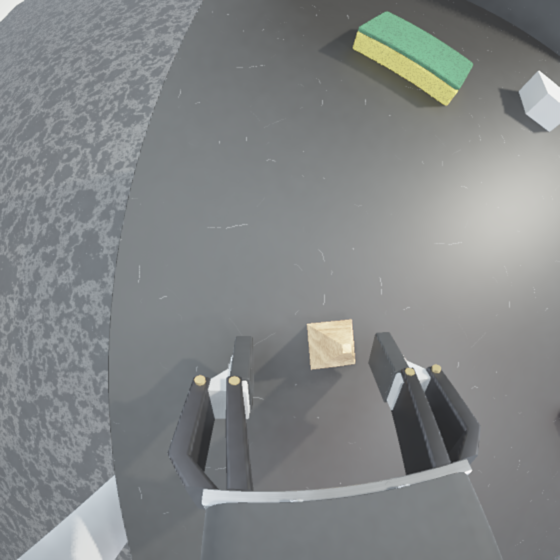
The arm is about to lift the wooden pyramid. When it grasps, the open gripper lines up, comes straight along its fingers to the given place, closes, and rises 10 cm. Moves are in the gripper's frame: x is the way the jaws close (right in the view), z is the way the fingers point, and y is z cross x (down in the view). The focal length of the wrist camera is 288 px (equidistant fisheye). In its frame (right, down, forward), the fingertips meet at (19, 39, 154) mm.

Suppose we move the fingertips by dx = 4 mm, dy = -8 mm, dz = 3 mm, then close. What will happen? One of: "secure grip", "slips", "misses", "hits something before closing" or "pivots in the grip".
secure grip

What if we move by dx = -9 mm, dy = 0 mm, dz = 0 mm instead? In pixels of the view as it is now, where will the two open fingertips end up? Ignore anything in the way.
(238, 352) and (356, 349)

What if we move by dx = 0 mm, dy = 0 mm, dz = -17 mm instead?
(252, 373) and (379, 368)
